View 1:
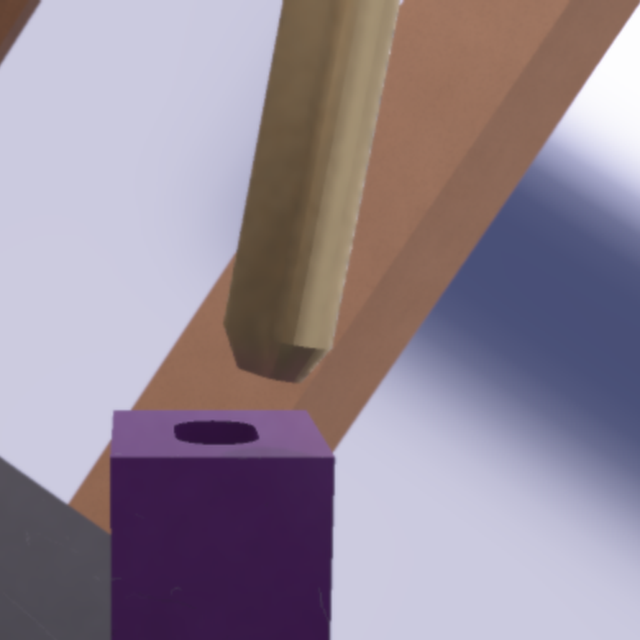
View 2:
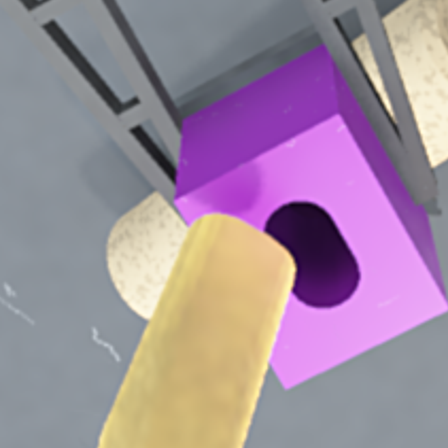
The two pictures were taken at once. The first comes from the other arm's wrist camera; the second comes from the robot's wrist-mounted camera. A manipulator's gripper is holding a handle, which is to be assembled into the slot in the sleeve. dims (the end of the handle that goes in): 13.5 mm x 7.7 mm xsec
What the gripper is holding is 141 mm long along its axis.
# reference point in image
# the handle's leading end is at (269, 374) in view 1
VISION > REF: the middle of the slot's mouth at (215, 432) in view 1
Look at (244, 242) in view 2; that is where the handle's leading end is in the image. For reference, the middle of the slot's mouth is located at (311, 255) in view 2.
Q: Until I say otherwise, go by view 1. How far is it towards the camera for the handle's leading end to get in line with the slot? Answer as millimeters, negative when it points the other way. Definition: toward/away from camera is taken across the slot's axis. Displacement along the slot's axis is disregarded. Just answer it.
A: -7.1
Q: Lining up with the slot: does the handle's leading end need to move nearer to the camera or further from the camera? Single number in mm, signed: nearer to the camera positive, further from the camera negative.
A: -7.1
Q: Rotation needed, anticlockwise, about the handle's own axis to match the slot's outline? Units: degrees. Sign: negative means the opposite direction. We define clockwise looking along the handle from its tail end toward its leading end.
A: -30.6
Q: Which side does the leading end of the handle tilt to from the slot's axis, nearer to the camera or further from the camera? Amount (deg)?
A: 1.4° nearer
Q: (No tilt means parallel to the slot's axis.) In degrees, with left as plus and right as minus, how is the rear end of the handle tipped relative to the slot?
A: -9.8°
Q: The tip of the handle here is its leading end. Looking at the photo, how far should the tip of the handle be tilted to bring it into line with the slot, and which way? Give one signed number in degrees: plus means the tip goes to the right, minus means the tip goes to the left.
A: 9.8°
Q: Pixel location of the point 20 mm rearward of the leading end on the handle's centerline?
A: (306, 176)
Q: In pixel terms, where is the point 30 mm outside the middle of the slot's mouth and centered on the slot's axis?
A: (218, 144)
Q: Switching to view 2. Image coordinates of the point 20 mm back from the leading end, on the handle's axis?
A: (217, 317)
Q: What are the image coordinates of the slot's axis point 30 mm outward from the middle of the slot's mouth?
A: (318, 347)
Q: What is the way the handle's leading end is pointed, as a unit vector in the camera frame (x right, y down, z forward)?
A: [0.28, -0.43, 0.86]
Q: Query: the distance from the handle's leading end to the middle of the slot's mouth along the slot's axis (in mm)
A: 7.3
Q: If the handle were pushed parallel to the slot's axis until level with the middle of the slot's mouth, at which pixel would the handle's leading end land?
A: (245, 222)
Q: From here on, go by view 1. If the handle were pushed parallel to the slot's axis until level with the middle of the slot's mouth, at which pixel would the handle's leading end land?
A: (268, 445)
